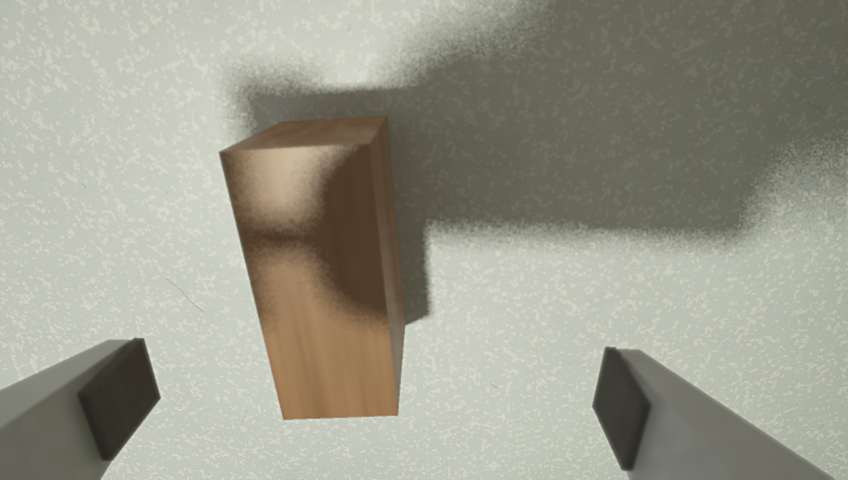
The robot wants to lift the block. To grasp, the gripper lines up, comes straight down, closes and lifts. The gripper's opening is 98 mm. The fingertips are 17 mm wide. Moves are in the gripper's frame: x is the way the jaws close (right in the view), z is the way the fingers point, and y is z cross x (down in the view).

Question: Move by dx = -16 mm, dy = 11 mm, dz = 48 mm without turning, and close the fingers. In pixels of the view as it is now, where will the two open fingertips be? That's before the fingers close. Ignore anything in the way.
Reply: (195, 296) and (491, 302)

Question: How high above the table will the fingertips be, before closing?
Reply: 27 mm

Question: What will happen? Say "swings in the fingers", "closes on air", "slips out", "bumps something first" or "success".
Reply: success
